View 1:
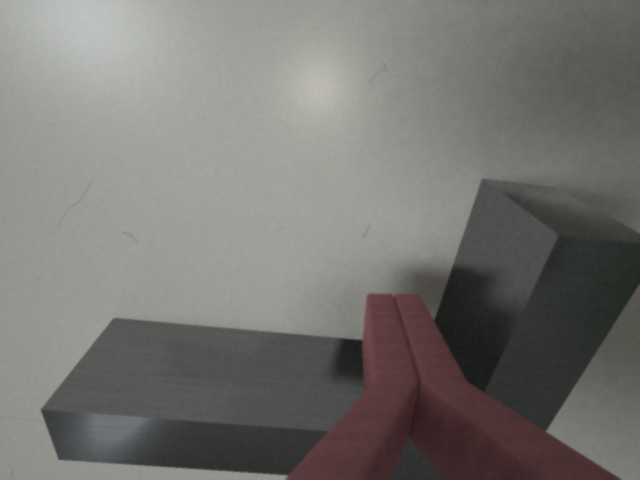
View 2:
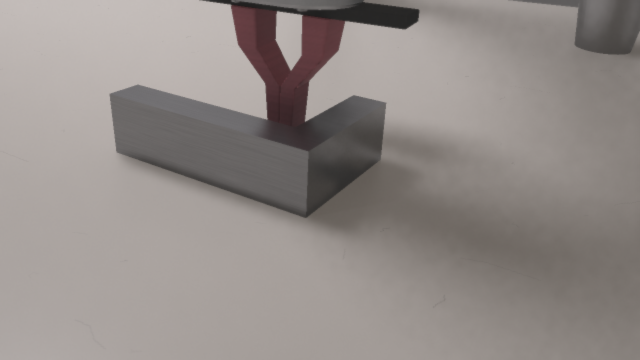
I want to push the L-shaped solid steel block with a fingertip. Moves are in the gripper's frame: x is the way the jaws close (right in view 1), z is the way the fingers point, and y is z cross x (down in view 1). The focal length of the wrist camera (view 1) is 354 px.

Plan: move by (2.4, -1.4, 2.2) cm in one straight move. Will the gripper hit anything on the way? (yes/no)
yes
